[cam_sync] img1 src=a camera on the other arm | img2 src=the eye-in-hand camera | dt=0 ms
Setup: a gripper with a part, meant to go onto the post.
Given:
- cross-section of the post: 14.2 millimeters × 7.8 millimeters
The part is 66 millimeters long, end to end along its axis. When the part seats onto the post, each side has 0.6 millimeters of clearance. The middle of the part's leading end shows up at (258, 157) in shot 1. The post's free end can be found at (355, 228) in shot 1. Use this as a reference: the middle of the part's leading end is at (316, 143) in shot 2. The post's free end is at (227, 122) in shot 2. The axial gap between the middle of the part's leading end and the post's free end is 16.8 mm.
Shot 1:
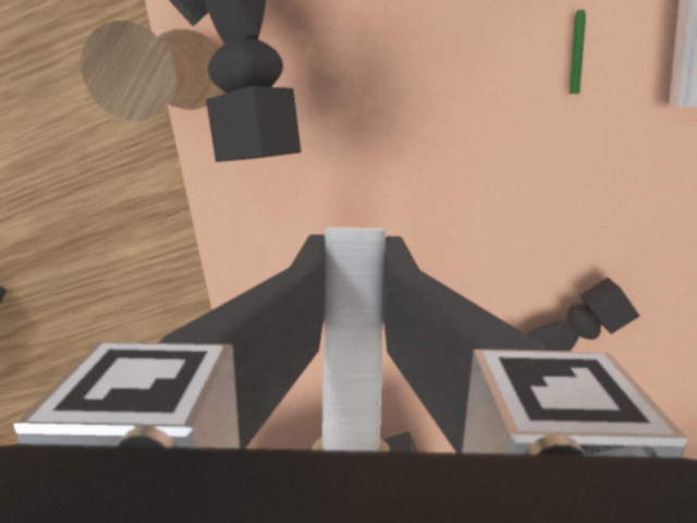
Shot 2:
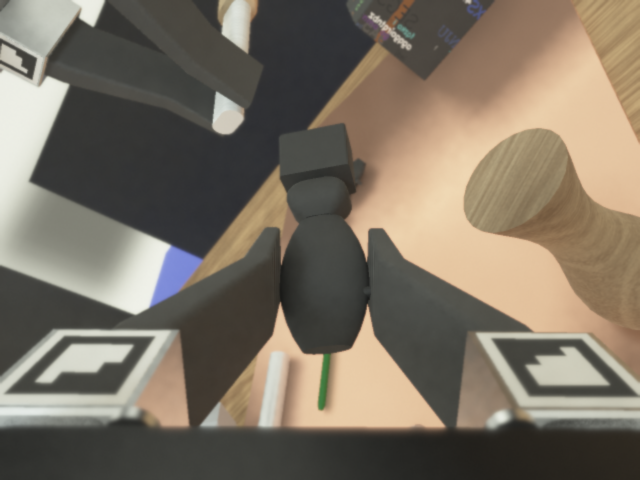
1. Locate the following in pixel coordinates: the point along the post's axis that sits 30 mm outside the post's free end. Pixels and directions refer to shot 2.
(221, 197)

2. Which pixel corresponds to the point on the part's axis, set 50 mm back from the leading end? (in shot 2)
(323, 287)

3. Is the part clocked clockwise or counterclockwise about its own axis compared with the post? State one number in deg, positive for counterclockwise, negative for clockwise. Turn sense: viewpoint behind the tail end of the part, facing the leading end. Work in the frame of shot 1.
-41

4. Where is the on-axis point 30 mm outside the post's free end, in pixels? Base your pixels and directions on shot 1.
(358, 96)

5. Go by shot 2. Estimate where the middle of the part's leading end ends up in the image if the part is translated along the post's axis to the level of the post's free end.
(316, 101)

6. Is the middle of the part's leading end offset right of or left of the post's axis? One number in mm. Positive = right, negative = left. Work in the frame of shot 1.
-24.3

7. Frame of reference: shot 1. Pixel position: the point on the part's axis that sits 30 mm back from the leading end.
(241, 38)

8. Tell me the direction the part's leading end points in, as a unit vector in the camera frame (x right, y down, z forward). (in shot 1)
[0.11, 0.98, 0.19]

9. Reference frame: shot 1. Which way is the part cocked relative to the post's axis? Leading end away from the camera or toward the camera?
Away

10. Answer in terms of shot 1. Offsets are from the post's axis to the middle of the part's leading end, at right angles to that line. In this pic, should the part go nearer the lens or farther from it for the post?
Nearer

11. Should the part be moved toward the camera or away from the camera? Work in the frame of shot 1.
toward the camera

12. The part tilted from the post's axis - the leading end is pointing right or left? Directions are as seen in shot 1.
Right

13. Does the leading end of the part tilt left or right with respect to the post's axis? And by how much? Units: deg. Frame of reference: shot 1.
Right, 8°

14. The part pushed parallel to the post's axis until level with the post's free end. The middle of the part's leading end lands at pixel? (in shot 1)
(258, 220)

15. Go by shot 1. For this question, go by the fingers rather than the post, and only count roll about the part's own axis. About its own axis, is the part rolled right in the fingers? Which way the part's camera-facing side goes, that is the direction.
Yes
